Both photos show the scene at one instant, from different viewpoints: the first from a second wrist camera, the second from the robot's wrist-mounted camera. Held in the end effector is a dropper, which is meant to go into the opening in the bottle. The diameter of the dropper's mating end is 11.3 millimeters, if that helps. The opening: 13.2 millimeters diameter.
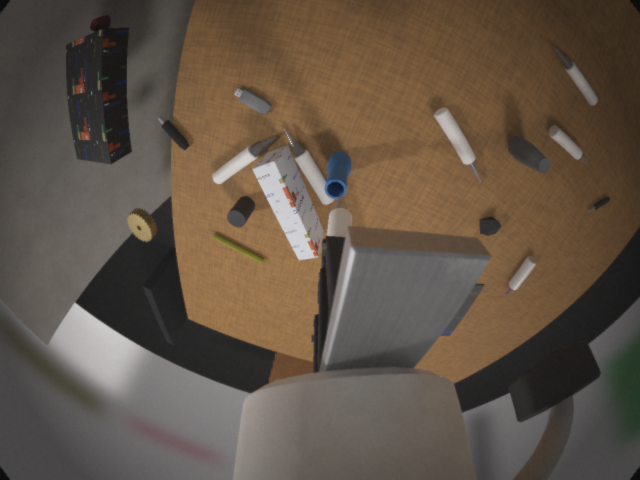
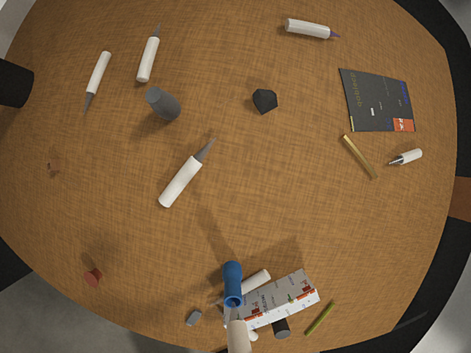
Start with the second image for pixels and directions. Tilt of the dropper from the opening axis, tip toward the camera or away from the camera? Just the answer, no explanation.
Away

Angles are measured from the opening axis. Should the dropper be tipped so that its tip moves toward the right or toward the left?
Its tip should move toward the right.

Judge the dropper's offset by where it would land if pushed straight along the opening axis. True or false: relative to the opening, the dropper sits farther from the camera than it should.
False

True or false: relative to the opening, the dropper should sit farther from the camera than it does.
True
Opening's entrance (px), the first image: [335, 189]
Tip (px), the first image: [341, 193]
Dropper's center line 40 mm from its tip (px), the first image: [340, 227]
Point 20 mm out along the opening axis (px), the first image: [333, 202]
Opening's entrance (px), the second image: [233, 302]
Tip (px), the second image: [233, 302]
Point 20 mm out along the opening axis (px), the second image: [233, 317]
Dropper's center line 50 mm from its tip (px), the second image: [239, 346]
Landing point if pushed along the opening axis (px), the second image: [233, 298]
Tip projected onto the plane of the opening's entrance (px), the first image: [341, 190]

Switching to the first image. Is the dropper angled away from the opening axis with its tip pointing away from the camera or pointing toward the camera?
Toward

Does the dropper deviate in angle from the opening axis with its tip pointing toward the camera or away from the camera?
Toward

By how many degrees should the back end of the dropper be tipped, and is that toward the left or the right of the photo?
3°, toward the left.
